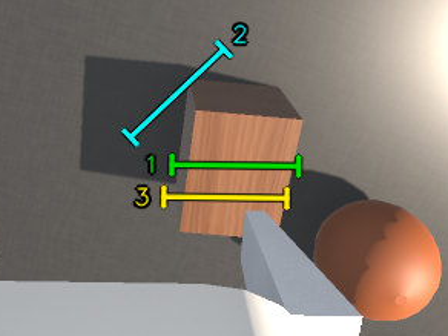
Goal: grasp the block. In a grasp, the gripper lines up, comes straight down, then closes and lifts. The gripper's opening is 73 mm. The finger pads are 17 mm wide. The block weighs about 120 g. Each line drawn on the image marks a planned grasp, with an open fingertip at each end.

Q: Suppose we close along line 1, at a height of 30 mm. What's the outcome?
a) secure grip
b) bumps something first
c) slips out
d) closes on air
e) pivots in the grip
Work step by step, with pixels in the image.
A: Open fingertips: [171, 164] and [298, 166]
Way in: clear.
The fingers overlap it by 23 mm from their tips.
Width at the pads: 55 mm
Once gripped, the pads press on it head-on.
Weight: about 120 g
Center of mass: [231, 156], 4 mm horizontally from the middle of where it's gripped
The pads can hold that.
Answer: a
